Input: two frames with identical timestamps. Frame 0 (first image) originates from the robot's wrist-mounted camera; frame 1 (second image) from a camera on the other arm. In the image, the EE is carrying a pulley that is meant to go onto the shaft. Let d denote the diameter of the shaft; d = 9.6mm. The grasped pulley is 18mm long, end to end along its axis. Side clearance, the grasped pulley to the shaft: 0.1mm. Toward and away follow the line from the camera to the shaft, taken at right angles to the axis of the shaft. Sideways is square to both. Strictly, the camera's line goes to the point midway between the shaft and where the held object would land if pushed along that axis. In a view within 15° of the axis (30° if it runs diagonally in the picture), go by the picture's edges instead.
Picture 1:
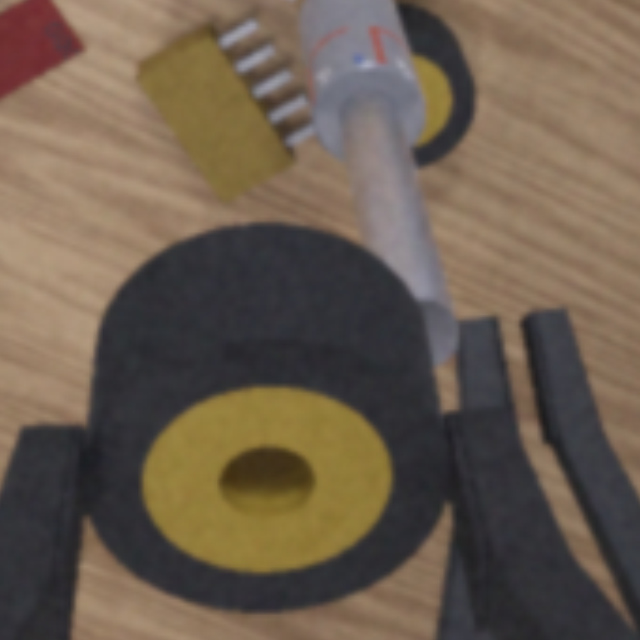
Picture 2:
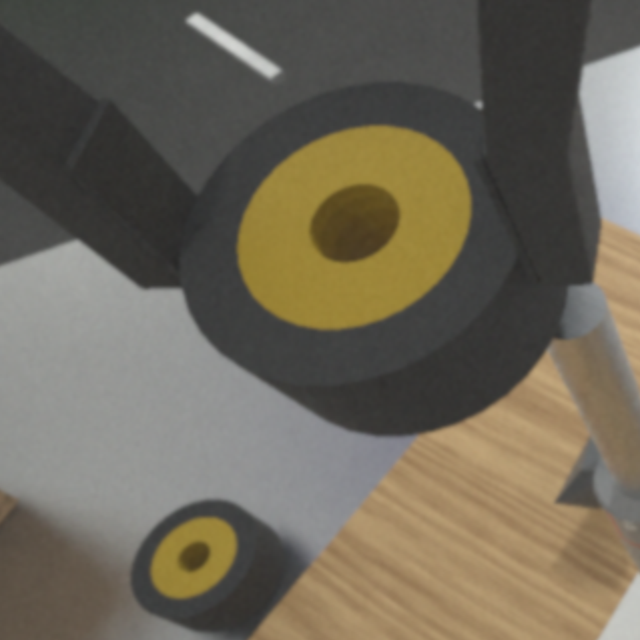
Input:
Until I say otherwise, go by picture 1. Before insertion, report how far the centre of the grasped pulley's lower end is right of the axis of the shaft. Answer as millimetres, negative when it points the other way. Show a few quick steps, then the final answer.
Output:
Leading end at (261, 352), shaft at (418, 335)
Gap along the axis ≈ 2.6 mm
Pushed straight on, it lands at (261, 338)
Its miss has a component of 156.2 px left
Scale that way ≈ 8.68 px/mm
Offset = 156.2 / 8.68 = 18.0 mm
Answer: -18.0
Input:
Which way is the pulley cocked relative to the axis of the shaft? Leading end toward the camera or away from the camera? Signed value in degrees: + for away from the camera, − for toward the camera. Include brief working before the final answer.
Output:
Leading end at (261, 352)
10 mm back along its center line: (264, 421)
If it were straight, that would be at (264, 411)
The difference has a component of 10.8 px away from the camera
At about 8.03 px/mm, that's 10.8 / 8.03 = 1.3 mm
Its rear end leans asin(1.3 / 10) = 7° that way, so its leading end points toward the camera
Answer: -7
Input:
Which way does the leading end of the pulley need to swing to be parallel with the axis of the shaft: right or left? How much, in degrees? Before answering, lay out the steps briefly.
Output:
Leading end at (261, 352)
10 mm back along its center line: (264, 421)
If it were straight, that would be at (264, 411)
The difference has a component of 1.7 px left
At about 9.37 px/mm, that's 1.7 / 9.37 = 0.2 mm
Its rear end leans asin(0.2 / 10) = 1° that way, so its leading end points right
Answer: left, 1 degree
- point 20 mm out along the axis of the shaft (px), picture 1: (445, 455)
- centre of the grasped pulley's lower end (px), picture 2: (421, 295)
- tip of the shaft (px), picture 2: (568, 308)
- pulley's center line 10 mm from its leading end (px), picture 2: (387, 257)
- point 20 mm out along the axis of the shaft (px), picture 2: (524, 207)
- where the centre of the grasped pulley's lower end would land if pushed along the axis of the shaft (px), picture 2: (429, 306)
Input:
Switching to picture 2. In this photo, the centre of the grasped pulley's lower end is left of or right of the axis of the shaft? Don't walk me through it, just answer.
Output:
left
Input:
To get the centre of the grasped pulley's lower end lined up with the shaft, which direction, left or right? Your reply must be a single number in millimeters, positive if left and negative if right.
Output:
-15.1
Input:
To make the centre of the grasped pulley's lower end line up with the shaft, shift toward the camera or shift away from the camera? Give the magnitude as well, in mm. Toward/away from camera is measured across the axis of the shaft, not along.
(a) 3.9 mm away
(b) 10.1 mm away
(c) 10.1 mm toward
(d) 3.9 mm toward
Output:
c
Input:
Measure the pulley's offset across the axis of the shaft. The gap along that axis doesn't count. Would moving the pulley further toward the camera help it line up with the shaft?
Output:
Yes
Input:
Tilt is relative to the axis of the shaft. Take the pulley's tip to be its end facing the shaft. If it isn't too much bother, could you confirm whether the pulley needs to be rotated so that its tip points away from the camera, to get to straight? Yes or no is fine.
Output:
No
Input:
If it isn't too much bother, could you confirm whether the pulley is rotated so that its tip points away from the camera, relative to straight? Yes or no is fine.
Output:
Yes
